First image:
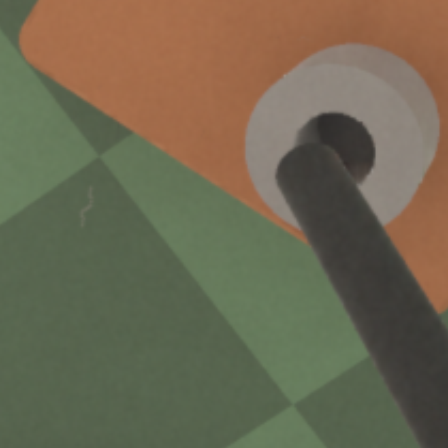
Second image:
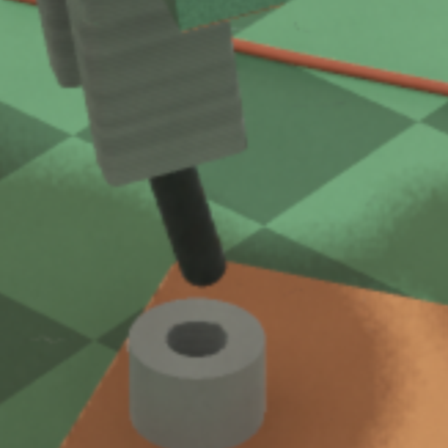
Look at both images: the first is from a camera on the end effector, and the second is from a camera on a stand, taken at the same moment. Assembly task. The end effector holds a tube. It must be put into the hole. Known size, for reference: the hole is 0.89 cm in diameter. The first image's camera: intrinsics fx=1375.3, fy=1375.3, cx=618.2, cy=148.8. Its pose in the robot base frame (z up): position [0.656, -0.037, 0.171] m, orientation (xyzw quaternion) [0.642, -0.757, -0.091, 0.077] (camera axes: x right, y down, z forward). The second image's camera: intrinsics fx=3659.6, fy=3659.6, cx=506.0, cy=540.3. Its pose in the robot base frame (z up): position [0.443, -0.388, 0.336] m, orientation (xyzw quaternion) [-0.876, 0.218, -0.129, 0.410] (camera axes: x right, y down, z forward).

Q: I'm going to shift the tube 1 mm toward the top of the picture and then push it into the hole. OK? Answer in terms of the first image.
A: Not yet. That move goes the wrong way. Swing the tube's rear end 26.8° left and 15.7° toward the top of the picture, pivoting on its leading end. Shift the tube 1 mm toward the bottom of the picture. Then slide it straight in.
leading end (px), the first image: (308, 171)
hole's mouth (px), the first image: (334, 152)
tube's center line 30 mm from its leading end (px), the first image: (408, 341)
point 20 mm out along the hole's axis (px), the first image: (292, 202)
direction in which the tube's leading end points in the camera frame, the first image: [-0.45, -0.46, 0.76]
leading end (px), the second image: (203, 265)
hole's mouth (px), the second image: (196, 338)
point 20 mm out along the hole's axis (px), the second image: (196, 223)
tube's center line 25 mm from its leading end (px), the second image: (177, 190)
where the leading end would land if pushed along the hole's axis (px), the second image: (203, 336)
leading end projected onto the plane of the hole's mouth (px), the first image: (333, 143)
